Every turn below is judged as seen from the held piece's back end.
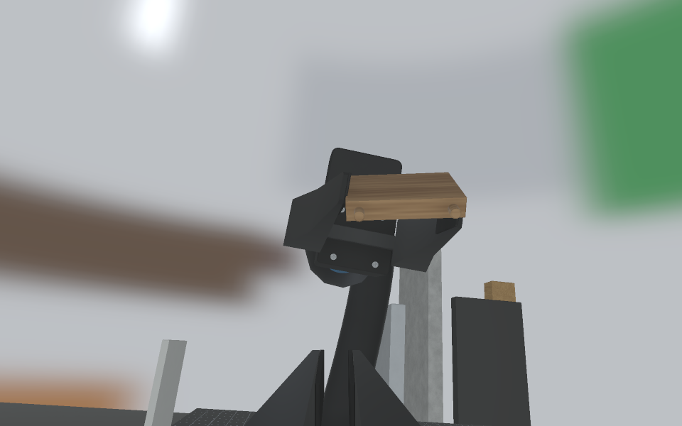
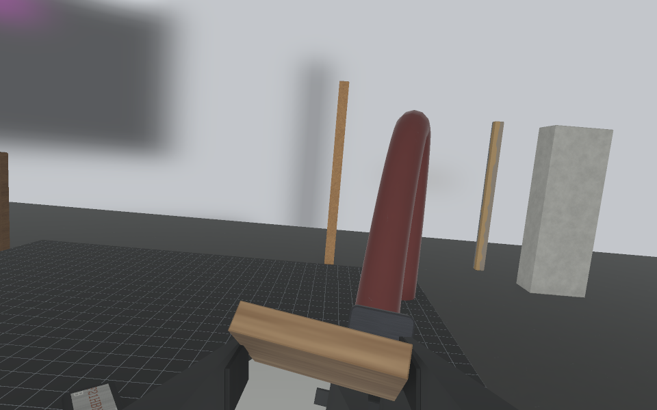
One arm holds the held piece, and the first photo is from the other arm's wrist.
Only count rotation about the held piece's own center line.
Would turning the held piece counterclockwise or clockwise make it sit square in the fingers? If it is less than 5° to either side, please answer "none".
Counterclockwise
